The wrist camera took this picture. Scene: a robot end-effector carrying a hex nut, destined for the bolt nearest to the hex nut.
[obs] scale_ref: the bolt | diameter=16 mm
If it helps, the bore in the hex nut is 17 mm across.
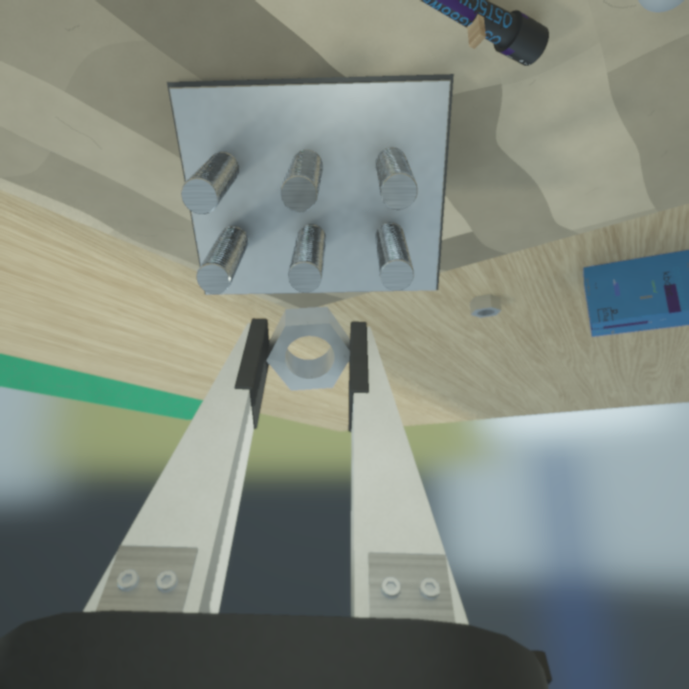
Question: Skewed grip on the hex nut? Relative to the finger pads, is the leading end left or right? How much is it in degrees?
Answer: left, 5.3°

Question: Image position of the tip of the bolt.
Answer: (304, 277)

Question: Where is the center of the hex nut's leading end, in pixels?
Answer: (308, 339)

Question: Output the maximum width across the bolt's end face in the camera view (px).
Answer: 32 px

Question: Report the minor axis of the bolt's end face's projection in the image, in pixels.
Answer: 29 px

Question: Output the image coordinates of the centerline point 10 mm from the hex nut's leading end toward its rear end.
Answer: (309, 352)

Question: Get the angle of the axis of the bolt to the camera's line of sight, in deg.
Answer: 24.7°

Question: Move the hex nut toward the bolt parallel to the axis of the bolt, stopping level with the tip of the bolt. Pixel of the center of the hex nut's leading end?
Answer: (316, 278)

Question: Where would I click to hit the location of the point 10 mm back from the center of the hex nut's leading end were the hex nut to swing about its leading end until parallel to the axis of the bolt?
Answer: (306, 354)

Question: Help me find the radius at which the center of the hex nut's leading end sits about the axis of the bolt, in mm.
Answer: 5 mm
